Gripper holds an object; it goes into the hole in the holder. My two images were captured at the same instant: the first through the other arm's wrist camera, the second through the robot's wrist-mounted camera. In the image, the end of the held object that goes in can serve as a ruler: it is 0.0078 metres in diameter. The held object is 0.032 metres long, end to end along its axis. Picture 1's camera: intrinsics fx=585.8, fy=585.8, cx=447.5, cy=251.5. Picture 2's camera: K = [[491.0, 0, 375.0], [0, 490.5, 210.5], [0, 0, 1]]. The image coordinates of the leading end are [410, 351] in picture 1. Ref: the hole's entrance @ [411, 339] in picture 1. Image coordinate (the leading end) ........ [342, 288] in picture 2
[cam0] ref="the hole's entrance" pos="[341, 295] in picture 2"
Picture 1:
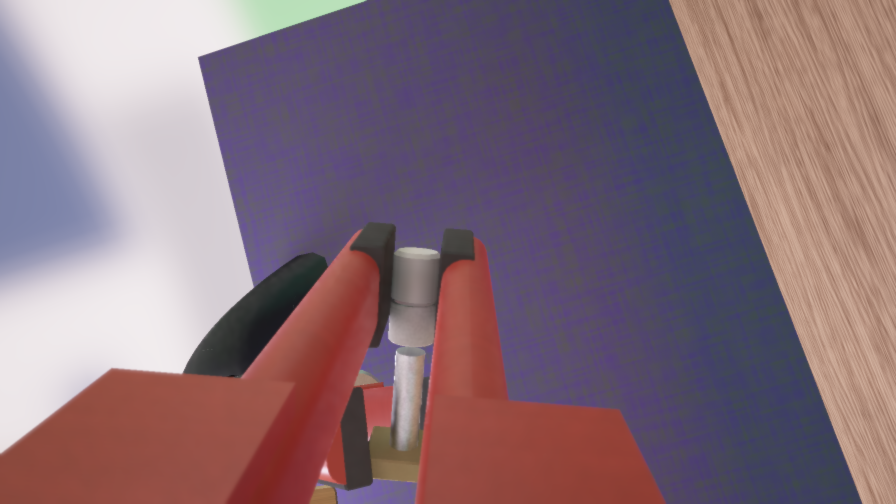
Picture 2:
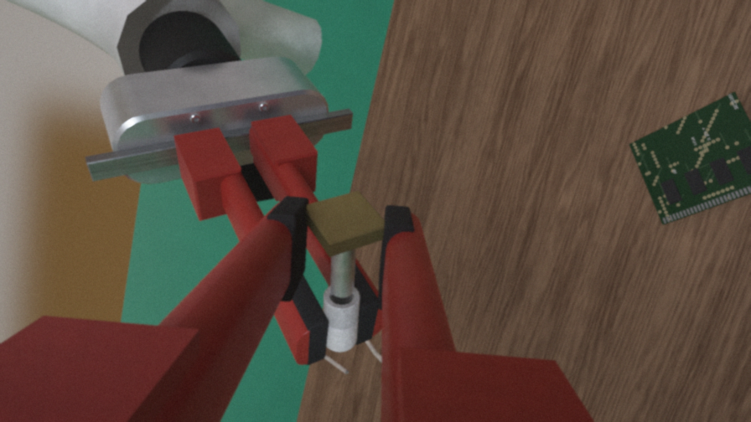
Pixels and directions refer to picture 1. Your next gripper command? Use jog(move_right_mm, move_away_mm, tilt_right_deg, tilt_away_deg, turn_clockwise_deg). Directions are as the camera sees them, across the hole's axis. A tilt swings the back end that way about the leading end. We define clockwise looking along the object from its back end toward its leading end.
jog(0.0, -0.1, 0, 0, 0)
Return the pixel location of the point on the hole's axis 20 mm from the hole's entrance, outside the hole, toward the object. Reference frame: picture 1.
[406, 411]
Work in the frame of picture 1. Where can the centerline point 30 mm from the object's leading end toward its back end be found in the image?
[402, 456]
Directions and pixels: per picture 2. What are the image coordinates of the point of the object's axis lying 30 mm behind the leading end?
[345, 219]
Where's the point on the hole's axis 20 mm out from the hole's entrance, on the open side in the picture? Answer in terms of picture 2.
[343, 251]
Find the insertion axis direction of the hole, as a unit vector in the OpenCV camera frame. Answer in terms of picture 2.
[-0.07, 0.79, 0.61]
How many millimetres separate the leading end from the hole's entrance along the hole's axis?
3.2 mm
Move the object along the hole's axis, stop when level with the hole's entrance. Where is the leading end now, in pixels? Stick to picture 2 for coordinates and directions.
[341, 295]
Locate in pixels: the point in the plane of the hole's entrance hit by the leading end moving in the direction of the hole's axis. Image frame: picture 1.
[411, 339]
